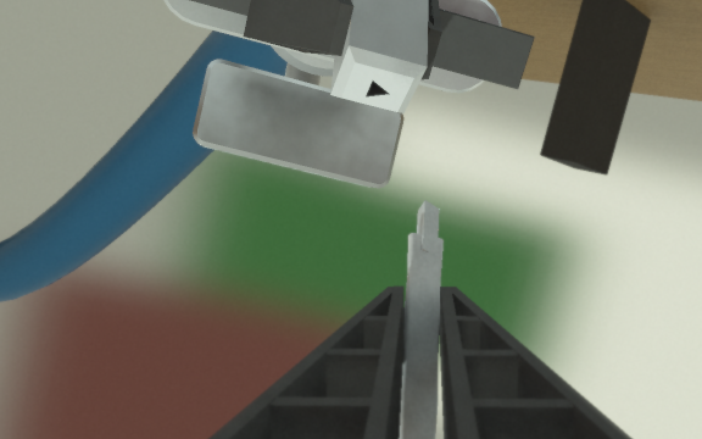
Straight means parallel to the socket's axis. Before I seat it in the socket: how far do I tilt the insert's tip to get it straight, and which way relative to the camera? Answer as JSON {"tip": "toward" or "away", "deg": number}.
{"tip": "away", "deg": 4}
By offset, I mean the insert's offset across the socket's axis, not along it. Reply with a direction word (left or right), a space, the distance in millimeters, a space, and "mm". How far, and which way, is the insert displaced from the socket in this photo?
right 10 mm
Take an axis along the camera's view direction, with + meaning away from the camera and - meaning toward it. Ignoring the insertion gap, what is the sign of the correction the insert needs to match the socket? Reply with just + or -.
+
